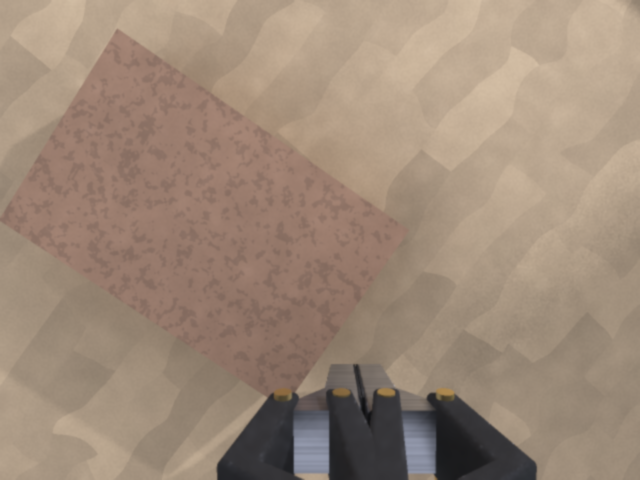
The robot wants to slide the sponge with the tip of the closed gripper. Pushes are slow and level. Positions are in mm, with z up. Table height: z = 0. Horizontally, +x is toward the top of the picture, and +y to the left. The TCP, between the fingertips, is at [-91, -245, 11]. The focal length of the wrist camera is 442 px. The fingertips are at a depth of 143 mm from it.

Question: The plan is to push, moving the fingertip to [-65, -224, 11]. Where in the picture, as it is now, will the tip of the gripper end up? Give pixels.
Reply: [287, 310]

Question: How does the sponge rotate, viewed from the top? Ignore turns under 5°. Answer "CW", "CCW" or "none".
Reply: none

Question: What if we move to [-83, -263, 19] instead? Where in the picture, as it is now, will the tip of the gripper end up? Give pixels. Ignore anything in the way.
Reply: [415, 375]
